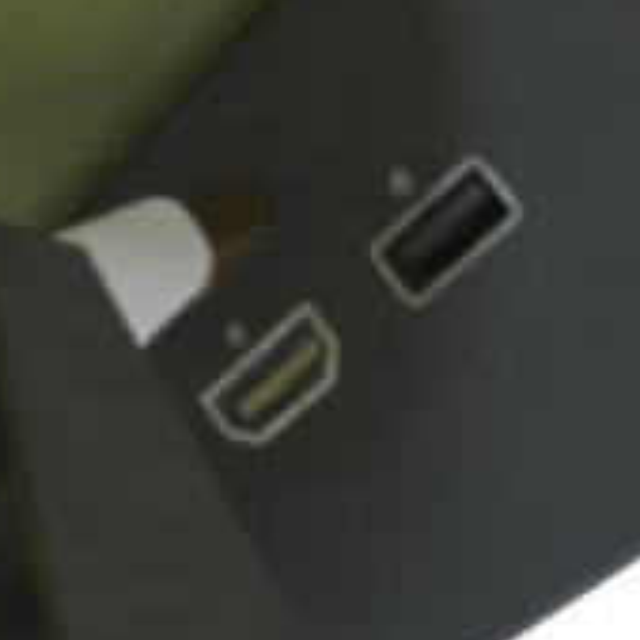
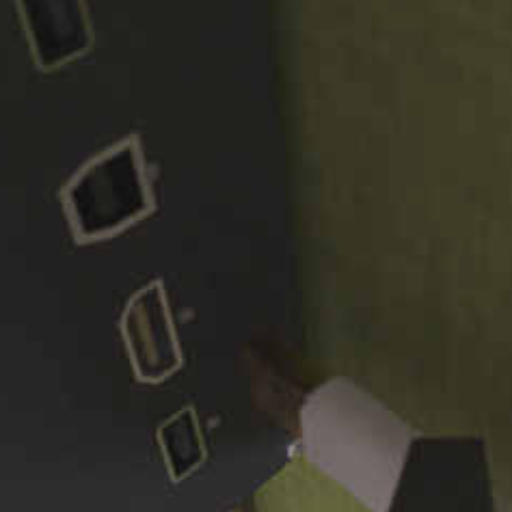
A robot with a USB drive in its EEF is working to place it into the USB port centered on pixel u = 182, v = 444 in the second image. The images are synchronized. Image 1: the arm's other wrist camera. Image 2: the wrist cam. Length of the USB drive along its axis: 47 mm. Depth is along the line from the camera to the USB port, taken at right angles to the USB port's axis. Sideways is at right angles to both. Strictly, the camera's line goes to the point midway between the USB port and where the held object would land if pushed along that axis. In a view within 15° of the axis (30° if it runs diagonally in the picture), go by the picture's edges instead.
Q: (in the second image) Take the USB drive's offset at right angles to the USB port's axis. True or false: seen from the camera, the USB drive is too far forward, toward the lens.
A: True

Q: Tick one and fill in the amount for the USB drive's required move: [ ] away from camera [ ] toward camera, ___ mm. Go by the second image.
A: Away from camera, 8 mm

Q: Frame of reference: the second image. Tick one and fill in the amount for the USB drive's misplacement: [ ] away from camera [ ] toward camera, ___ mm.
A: Toward camera, 8 mm

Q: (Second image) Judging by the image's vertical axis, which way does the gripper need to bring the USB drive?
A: Down
